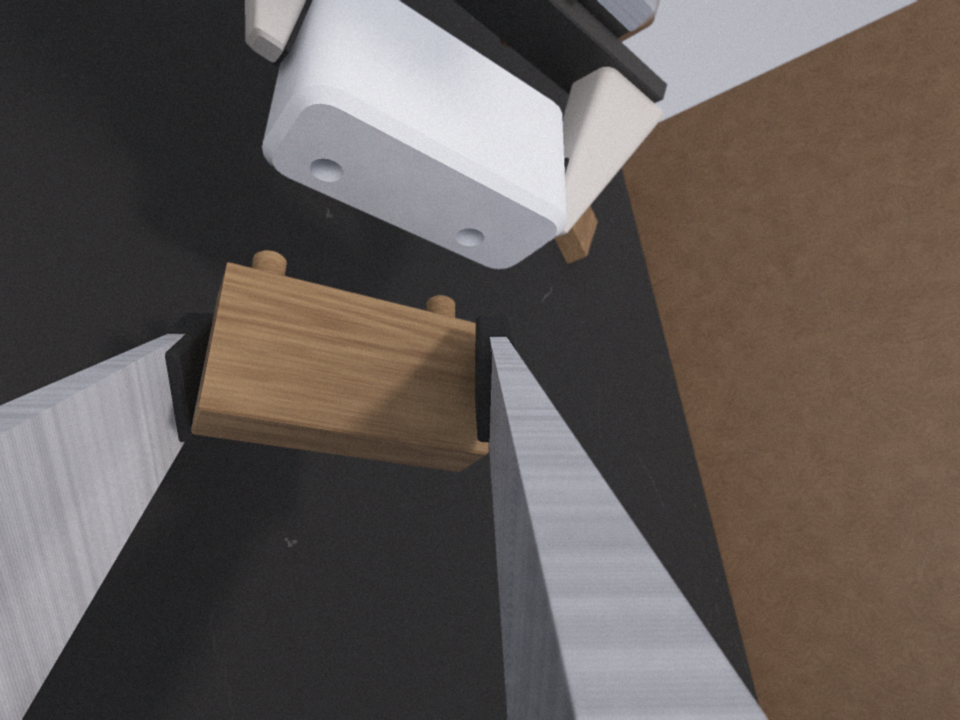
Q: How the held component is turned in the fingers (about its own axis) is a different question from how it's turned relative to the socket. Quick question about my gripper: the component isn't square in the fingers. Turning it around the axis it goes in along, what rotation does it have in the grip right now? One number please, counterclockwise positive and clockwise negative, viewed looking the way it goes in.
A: -24.6°
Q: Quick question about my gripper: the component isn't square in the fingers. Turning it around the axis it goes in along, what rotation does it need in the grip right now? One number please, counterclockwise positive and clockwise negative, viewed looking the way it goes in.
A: 24.6°
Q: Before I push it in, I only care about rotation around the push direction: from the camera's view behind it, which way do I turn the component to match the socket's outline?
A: Clockwise
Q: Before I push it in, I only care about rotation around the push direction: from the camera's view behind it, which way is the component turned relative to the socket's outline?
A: Counterclockwise
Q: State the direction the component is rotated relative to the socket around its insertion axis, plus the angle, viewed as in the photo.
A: counterclockwise, 9.9°
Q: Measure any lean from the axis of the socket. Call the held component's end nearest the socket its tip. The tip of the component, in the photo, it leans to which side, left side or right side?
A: left
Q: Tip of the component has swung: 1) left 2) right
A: 1
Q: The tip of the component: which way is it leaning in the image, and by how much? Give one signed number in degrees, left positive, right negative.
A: 1.7°
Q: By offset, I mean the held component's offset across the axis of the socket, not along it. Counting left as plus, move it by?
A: -7.4 mm
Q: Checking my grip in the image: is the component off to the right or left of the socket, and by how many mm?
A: Left, 7.4 mm
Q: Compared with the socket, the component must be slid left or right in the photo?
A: Right
